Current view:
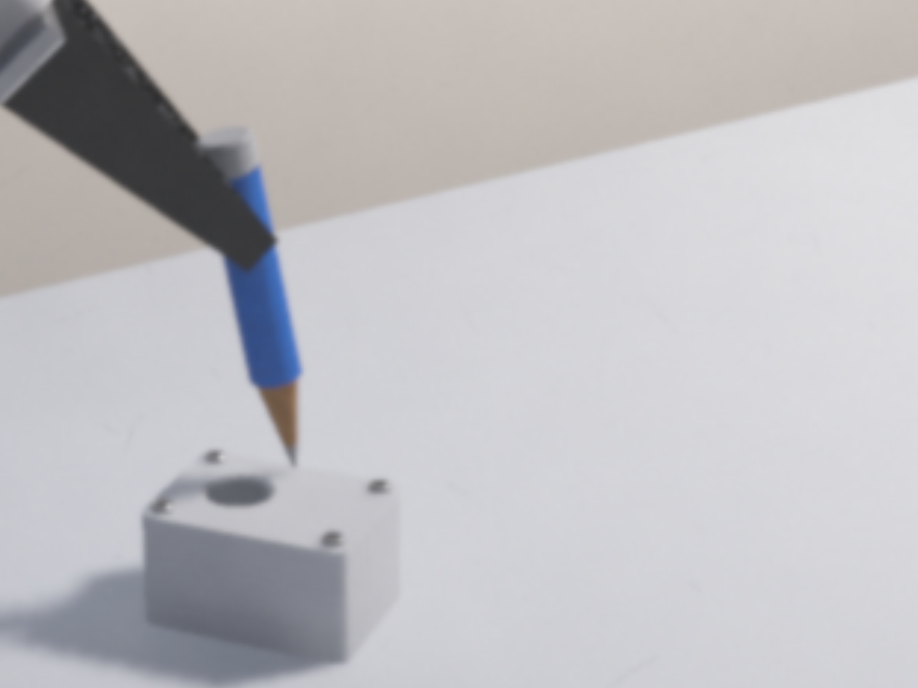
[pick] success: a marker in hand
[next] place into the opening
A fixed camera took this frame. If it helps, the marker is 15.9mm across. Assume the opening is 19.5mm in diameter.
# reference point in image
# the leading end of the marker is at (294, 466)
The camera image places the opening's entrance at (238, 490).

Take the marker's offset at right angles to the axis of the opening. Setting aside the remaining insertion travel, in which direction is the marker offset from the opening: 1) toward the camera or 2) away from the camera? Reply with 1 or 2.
2
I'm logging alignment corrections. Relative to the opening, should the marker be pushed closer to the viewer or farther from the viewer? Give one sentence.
It should be pushed closer to the viewer.
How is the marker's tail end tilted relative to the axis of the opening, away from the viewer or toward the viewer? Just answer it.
toward
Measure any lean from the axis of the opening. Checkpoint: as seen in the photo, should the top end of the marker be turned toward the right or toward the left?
right
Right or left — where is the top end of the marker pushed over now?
It is pushed over to the left.
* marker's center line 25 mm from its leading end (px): (278, 390)
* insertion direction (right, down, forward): [0.03, 0.94, 0.34]
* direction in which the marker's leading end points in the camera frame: [0.21, 0.91, 0.36]
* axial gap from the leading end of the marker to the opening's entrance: 1.7 mm
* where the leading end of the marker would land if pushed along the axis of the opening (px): (295, 471)
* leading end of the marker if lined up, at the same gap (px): (238, 485)
